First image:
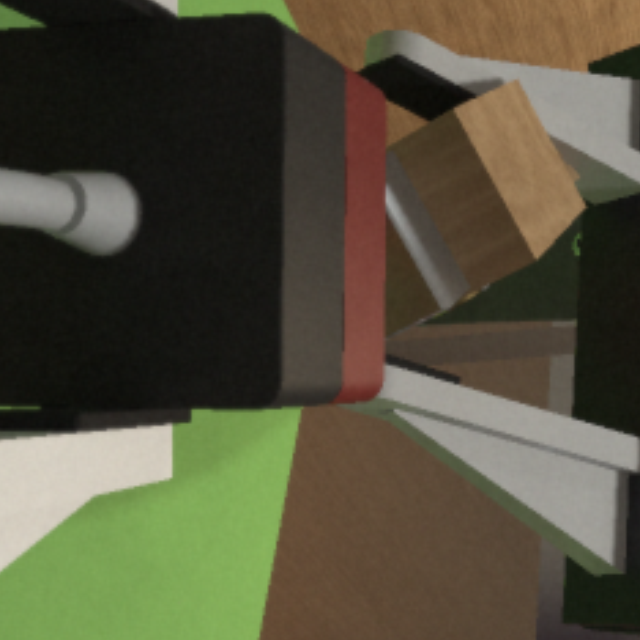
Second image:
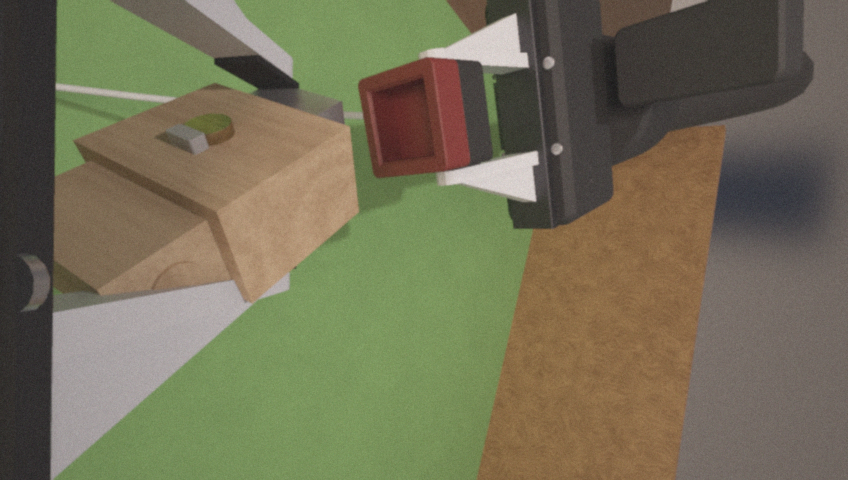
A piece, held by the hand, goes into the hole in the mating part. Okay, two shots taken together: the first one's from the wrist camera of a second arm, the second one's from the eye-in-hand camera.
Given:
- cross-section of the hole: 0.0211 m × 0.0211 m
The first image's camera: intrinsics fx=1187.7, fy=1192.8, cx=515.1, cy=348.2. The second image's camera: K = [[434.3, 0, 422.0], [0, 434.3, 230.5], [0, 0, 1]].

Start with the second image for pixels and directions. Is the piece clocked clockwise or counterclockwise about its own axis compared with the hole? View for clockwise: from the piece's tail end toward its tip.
Clockwise
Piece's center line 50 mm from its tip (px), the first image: (460, 190)
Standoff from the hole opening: 28.9 mm
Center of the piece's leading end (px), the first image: (340, 273)
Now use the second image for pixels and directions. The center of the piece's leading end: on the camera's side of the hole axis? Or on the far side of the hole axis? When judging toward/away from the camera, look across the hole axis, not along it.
Far side
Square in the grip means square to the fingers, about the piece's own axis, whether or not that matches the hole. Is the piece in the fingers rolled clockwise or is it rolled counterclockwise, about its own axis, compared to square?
Clockwise
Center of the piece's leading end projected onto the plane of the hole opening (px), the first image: (233, 250)
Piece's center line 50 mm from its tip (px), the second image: (115, 249)
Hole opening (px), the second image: (399, 123)
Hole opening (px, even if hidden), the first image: (239, 245)
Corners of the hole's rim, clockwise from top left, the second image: (368, 93), (420, 77), (432, 155), (380, 162)
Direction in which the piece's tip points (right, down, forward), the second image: [0.52, -0.56, 0.65]
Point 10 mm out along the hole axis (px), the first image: (281, 255)
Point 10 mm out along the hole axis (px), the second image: (374, 125)
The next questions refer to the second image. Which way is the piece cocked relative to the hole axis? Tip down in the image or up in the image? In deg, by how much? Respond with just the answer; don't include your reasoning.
Up, 20°
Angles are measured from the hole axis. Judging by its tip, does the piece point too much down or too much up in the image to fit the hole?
up
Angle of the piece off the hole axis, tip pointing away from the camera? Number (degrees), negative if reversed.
4
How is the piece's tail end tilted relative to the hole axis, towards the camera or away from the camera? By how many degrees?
Towards, 4°
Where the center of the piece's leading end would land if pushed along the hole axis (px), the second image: (397, 121)
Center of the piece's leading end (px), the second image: (316, 129)
